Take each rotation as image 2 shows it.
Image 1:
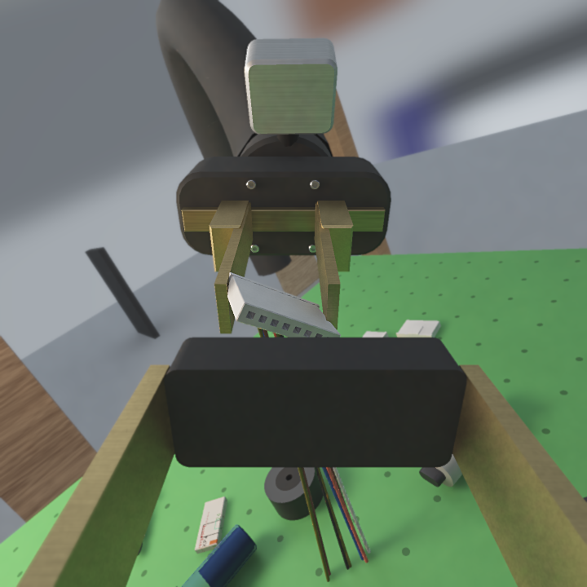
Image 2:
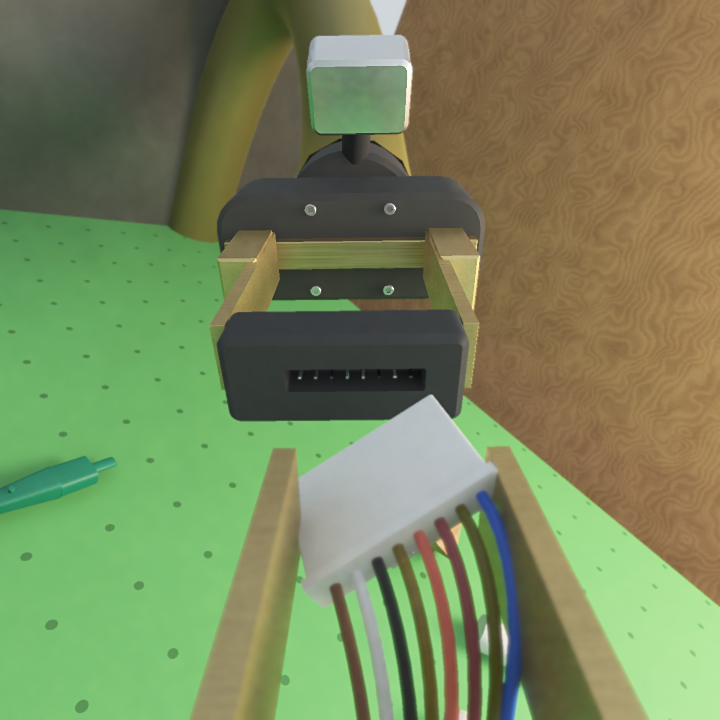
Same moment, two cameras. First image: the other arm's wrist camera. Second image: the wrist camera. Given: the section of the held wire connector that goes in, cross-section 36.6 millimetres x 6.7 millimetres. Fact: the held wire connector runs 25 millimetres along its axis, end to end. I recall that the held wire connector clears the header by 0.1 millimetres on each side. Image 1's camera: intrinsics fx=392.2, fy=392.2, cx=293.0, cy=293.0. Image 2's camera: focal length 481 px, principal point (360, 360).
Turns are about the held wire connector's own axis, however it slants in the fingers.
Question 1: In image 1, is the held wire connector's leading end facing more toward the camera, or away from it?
Toward

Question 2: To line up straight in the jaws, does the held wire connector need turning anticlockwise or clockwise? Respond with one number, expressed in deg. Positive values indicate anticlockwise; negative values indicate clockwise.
-27.3

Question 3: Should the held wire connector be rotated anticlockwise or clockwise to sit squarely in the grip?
Clockwise
